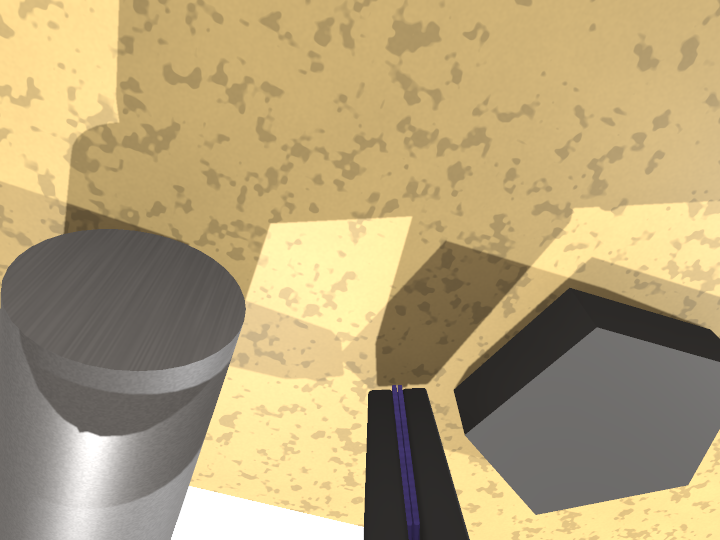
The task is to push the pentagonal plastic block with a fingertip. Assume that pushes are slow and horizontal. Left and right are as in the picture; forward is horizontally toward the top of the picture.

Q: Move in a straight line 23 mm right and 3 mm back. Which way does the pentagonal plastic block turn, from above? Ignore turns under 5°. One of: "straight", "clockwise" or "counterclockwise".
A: straight

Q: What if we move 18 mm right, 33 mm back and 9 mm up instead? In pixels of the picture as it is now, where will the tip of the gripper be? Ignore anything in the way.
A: [468, 526]
